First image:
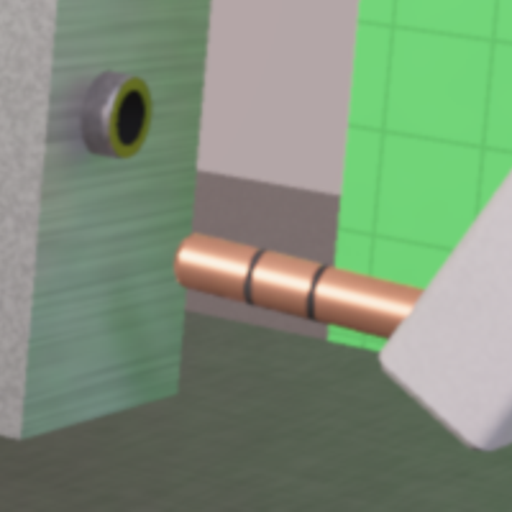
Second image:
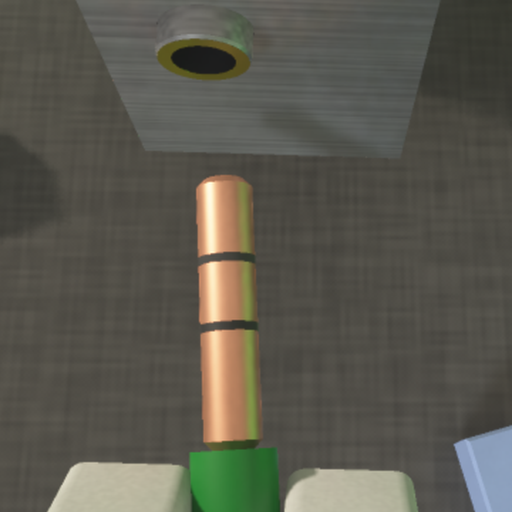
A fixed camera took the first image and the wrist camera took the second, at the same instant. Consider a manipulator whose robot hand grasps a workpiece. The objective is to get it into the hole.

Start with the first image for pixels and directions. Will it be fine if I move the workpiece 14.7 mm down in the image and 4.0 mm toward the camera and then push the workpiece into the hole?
No. That move goes the wrong way. Tilt the workpiece's back end 2.4° up in the image and 5.6° toward the camera, pivoting on its leading end. Move the workpiece 14.7 mm up in the image and 4.0 mm toward the camera. Then guide it straight in.
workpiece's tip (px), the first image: [182, 258]
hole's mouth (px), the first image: [130, 117]
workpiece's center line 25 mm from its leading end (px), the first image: [390, 310]
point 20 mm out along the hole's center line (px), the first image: [286, 145]
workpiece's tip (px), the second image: [224, 180]
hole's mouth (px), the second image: [203, 60]
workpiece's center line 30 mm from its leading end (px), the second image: [233, 449]
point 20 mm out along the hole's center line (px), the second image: [190, 250]
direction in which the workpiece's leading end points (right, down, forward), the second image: [-0.06, -0.97, 0.23]
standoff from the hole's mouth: 7.7 mm
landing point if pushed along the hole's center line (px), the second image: [227, 118]
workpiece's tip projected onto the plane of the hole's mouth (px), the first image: [124, 246]
